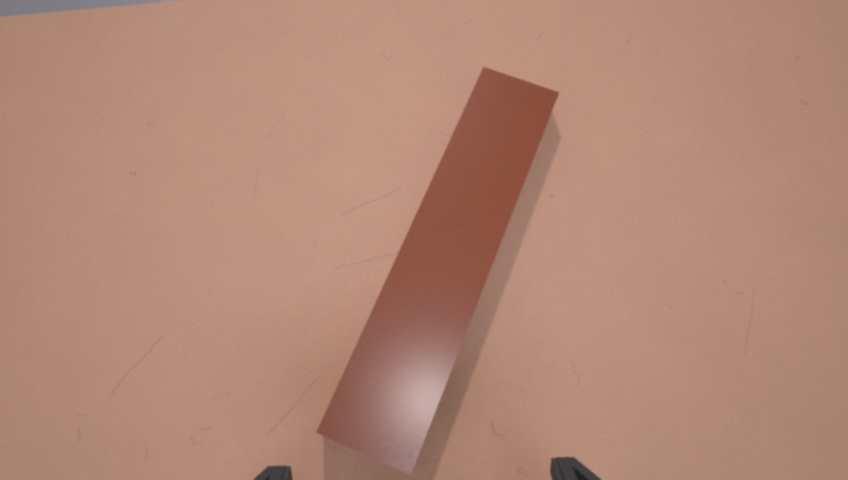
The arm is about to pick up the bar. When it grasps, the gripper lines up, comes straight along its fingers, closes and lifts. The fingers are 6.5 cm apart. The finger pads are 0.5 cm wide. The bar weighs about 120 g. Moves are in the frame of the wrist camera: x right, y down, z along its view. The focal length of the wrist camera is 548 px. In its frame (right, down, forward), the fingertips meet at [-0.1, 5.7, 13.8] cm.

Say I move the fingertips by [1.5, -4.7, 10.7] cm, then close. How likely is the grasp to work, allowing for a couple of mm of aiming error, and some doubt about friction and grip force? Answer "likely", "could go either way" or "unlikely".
unlikely

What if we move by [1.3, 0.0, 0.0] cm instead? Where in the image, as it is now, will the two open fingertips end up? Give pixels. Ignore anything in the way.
[345, 472] and [603, 464]

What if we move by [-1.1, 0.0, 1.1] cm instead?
[262, 454] and [500, 447]

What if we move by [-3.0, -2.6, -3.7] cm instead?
[79, 417] and [435, 407]
